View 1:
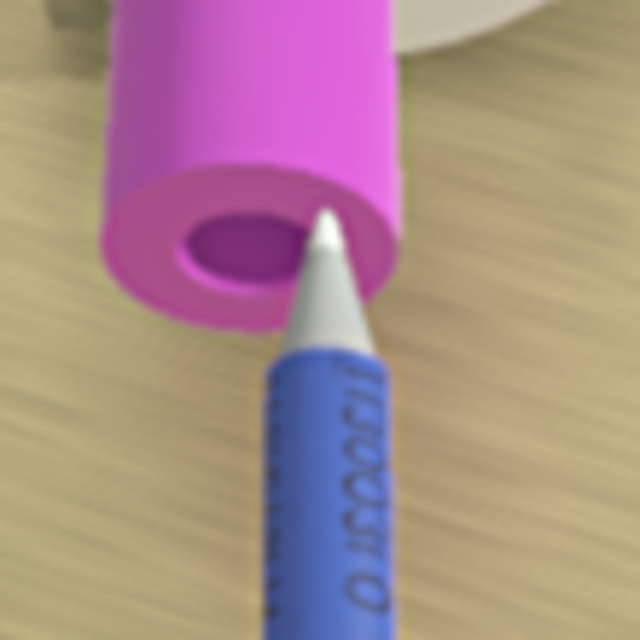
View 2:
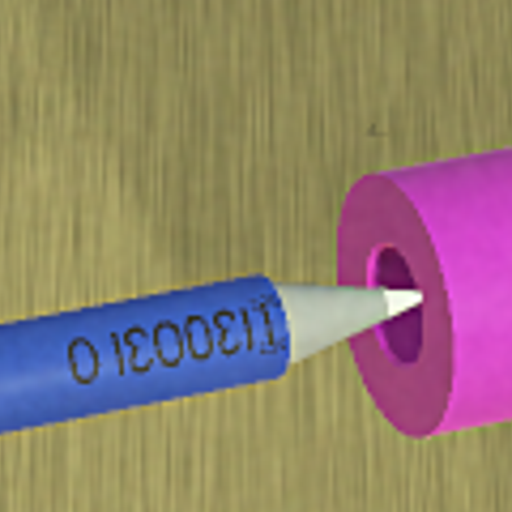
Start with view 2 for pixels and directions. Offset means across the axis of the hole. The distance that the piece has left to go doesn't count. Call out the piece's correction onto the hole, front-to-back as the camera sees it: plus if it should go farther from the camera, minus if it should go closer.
+10 mm
